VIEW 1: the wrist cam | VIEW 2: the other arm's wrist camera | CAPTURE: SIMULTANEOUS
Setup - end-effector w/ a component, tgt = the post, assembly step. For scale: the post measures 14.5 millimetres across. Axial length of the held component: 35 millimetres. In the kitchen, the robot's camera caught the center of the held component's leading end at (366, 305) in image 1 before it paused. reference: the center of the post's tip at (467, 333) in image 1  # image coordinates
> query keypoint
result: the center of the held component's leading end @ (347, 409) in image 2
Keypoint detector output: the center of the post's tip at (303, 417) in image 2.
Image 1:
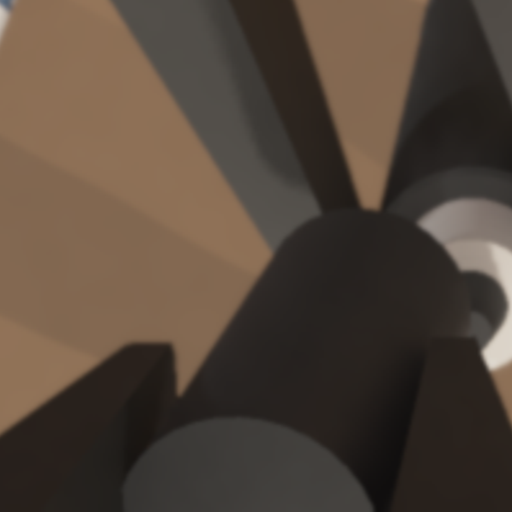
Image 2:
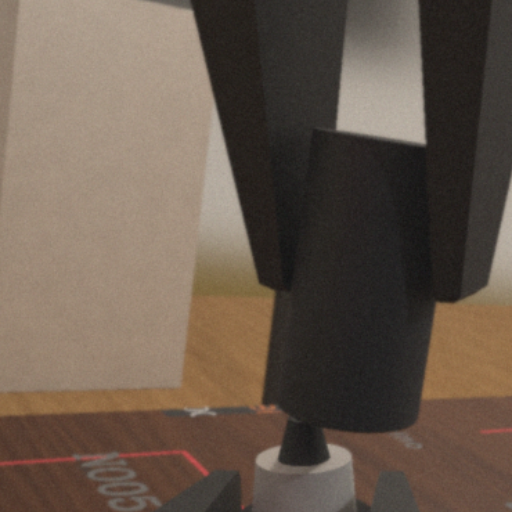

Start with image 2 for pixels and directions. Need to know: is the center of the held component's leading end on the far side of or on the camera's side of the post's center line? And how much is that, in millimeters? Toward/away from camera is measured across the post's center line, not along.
Camera's side, 8 mm

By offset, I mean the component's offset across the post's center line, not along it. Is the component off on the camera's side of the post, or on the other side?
the camera's side

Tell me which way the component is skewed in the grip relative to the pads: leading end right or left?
Left

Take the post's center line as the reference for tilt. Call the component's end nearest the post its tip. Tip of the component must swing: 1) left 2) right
2

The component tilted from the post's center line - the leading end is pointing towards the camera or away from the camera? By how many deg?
Away, 2°

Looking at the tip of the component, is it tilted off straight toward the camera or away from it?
Away

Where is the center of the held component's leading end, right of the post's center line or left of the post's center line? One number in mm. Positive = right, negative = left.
6

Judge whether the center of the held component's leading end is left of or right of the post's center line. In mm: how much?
Right, 6 mm
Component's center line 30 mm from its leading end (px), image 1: (269, 497)
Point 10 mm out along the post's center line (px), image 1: (463, 385)
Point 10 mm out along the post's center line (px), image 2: (303, 346)
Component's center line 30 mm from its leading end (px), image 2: (381, 181)
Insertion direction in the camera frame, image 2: [-0.02, 0.99, 0.13]
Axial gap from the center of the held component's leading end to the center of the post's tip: 3 mm
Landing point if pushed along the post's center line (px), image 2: (347, 432)
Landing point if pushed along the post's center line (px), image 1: (370, 290)
